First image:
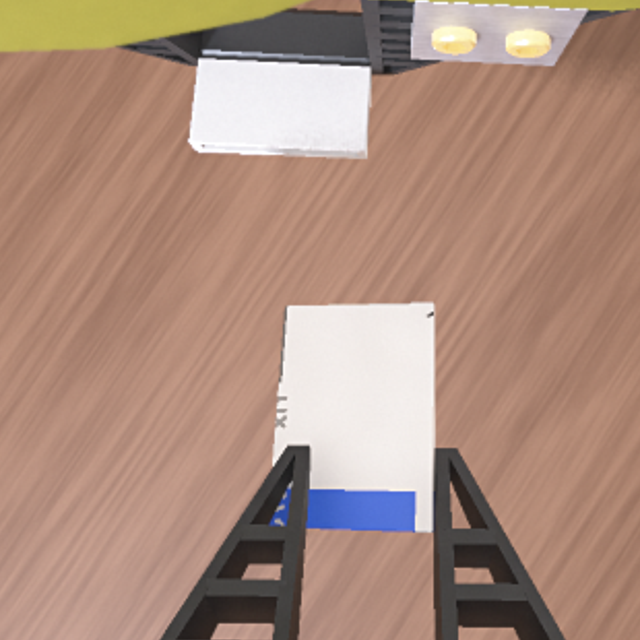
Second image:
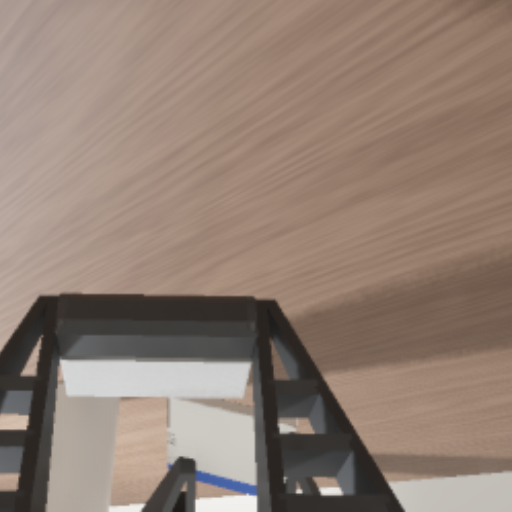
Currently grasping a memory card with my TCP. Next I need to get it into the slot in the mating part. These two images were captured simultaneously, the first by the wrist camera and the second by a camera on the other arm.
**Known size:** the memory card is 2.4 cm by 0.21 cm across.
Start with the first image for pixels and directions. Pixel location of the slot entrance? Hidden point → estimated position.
(279,150)
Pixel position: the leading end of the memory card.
(359,305)
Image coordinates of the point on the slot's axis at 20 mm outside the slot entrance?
(269,276)
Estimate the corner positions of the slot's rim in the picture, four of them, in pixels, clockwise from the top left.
(200,144), (357,151), (357,156), (204,149)
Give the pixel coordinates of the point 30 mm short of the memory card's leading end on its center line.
(350,514)
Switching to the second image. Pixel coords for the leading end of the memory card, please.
(231,406)
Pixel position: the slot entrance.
(156,377)
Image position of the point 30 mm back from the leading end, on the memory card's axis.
(224,479)
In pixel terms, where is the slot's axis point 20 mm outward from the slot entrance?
(155,421)
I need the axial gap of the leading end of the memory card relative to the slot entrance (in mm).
24 mm
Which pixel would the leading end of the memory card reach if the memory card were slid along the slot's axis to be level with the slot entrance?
(242,354)
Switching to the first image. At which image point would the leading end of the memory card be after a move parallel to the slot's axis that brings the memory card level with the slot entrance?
(367,160)
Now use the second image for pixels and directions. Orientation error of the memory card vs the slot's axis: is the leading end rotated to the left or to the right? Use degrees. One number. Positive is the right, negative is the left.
-2.0
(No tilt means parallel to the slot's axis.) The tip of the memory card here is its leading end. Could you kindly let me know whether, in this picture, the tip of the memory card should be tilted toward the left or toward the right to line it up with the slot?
The tip should be tilted toward the right.
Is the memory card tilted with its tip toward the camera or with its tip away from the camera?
It's tilted 7.5° with its tip away from the camera.
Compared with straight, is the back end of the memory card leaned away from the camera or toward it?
Toward the camera
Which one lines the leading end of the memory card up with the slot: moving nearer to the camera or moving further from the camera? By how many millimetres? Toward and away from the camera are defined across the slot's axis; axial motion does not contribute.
Nearer, 6 mm
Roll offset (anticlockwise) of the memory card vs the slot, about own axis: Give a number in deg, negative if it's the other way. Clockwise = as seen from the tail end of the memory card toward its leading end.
13.6
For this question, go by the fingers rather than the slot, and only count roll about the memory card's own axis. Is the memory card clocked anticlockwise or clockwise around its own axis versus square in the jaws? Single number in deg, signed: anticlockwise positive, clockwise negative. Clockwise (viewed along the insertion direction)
13.6
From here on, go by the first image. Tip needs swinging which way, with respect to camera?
Toward the camera.
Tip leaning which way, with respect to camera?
Away from the camera.
